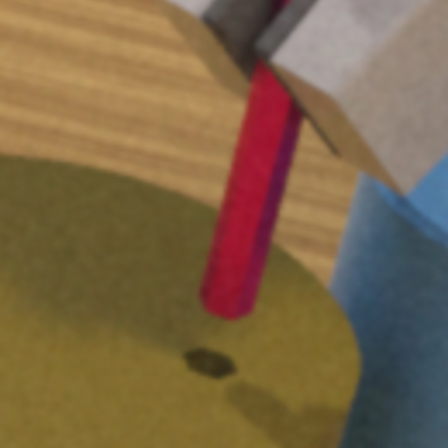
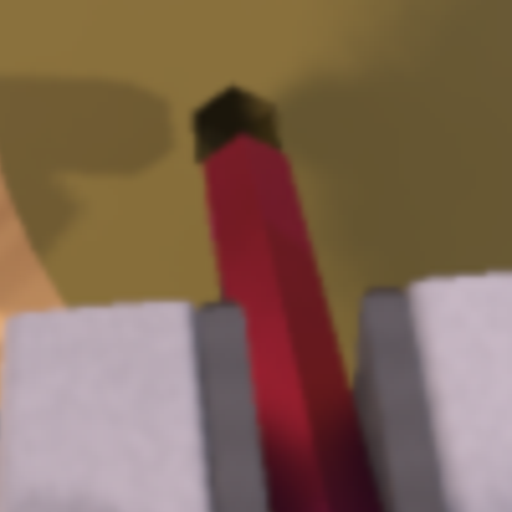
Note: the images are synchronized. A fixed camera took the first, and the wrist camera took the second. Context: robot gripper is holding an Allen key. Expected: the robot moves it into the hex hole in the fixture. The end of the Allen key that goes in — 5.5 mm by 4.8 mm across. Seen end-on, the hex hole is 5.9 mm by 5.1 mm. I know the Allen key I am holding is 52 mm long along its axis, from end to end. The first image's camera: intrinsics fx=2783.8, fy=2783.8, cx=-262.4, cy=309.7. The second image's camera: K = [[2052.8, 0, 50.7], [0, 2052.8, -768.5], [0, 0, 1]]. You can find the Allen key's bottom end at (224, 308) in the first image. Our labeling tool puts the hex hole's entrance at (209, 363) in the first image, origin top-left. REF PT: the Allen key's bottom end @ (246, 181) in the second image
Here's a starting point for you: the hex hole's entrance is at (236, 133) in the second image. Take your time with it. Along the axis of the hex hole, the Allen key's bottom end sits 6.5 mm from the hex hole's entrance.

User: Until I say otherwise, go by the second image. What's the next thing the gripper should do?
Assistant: It's lined up and straight, so slide it straight in.
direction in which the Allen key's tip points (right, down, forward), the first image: [-0.13, 0.84, 0.52]
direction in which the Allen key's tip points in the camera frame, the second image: [0.00, 0.03, 1.00]
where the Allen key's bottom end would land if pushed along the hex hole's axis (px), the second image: (236, 134)
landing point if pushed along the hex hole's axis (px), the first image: (210, 363)
